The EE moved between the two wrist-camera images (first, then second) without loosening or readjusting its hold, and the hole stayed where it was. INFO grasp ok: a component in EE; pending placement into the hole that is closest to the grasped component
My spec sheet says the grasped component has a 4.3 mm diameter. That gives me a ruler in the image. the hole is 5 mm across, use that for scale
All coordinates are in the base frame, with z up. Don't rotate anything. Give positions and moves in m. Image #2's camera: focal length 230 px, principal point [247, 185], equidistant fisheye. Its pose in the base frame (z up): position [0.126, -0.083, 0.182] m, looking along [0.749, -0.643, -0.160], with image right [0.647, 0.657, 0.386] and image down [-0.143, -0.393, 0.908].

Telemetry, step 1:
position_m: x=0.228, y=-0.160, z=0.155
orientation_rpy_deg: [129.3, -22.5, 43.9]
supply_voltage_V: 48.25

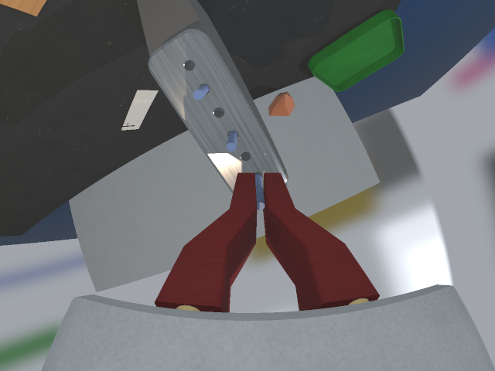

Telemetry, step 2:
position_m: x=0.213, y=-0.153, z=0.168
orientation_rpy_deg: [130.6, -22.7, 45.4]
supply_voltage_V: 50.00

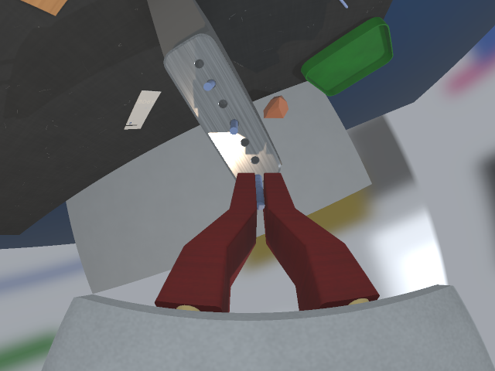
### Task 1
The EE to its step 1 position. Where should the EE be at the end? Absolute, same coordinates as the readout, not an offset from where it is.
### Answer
x=0.228, y=-0.160, z=0.155
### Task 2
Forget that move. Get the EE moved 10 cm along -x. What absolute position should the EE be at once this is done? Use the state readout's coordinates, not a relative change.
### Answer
x=0.113, y=-0.153, z=0.168
